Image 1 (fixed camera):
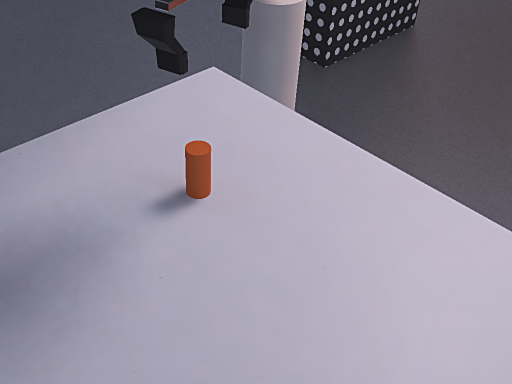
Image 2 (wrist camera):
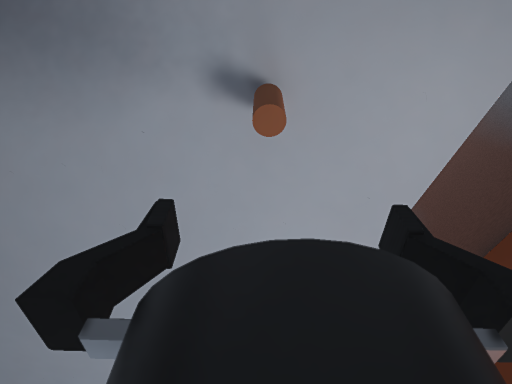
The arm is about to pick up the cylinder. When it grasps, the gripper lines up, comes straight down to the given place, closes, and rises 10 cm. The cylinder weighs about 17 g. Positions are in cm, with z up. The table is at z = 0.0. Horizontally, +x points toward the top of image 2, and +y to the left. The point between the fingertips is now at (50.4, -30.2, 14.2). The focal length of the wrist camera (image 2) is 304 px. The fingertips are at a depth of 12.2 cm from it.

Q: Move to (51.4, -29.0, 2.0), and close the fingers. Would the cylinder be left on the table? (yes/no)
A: no

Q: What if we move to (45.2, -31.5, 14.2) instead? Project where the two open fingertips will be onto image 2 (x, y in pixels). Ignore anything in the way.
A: (218, 301) and (384, 305)

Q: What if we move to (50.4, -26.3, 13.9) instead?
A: (85, 214) and (286, 219)

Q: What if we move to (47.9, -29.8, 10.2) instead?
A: (194, 208) and (342, 212)

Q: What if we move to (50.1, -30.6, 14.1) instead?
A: (188, 223) and (390, 229)

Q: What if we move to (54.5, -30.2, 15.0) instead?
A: (152, 132) and (425, 139)

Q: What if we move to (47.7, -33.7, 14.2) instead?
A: (263, 267) and (448, 271)

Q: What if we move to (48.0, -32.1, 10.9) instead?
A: (233, 215) and (388, 219)

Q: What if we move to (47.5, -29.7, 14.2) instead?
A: (176, 269) and (358, 274)
